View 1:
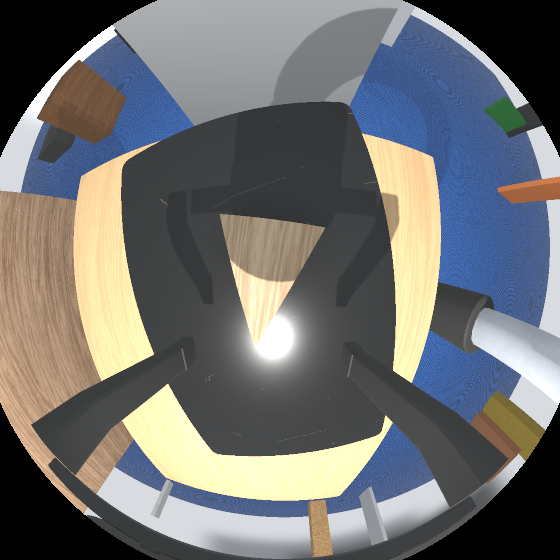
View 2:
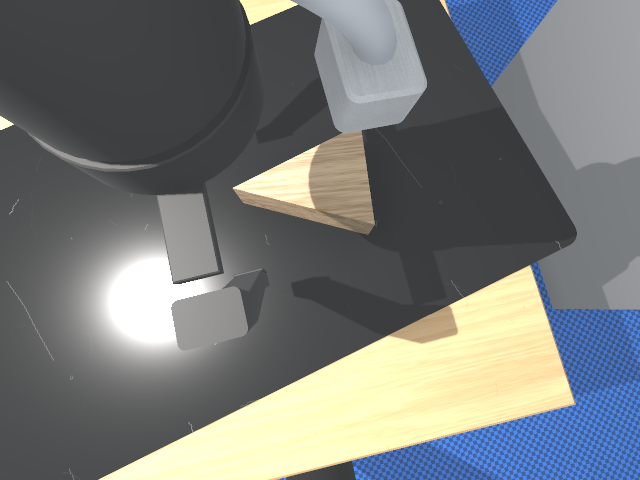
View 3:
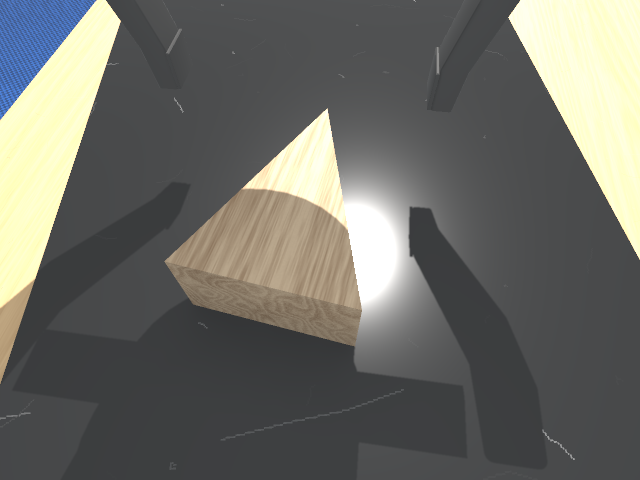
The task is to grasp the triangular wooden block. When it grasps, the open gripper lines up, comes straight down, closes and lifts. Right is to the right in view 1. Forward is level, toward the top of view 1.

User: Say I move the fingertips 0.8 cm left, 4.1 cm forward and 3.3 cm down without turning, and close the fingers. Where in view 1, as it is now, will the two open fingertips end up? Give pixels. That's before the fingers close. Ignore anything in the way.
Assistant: [197, 285] and [325, 288]

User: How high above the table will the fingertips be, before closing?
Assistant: 2.0 cm

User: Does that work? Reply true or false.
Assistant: true
